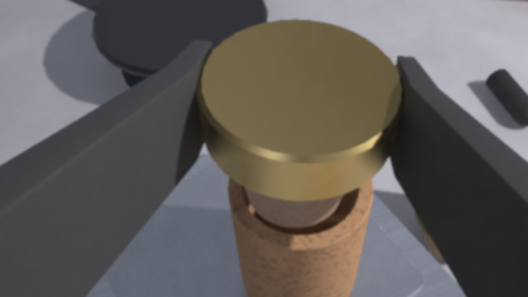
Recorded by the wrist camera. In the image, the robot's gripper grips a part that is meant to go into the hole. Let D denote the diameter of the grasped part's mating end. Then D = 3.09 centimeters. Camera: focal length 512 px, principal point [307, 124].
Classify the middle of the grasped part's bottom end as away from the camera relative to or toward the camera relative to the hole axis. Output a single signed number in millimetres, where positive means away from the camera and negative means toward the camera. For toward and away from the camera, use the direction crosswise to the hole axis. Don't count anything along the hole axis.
-2.8

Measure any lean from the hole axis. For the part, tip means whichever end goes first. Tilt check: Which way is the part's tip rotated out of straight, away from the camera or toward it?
The tip is rotated 2° toward the camera.

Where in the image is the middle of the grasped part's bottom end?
[294, 186]

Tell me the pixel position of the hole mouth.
[300, 182]

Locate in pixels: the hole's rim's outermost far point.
[301, 137]

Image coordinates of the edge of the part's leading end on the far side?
[295, 149]

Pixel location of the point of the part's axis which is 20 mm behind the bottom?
[298, 135]

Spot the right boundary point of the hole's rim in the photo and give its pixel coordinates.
[359, 183]

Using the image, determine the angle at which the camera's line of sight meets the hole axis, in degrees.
35°

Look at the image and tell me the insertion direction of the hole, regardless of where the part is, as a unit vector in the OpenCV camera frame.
[-0.02, 0.66, 0.75]

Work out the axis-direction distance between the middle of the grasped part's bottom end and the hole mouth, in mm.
2.4 mm

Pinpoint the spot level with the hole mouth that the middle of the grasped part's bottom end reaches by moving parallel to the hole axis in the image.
[294, 191]
